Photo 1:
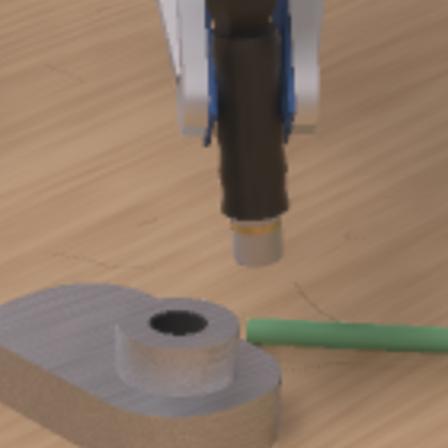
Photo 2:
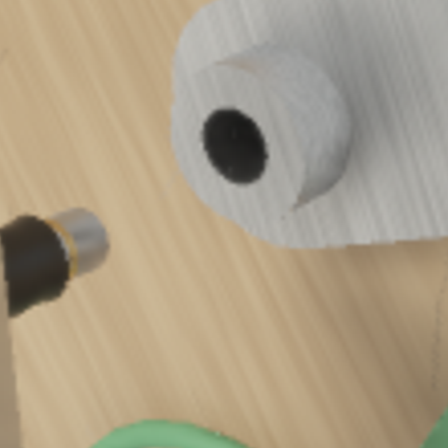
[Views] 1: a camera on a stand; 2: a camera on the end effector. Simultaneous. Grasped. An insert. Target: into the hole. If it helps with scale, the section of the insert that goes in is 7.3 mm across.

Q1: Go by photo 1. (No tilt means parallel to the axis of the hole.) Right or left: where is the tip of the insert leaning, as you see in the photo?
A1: right
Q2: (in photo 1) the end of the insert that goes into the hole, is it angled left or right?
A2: right
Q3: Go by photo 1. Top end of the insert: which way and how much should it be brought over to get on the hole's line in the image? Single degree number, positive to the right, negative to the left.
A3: 5°
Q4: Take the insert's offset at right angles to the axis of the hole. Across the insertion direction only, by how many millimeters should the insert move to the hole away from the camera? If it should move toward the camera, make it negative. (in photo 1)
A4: +6 mm
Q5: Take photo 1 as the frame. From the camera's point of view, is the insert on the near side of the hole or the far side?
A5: The near side.
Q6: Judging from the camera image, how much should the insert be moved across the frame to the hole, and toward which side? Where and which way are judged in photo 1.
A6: 11 mm toward the left
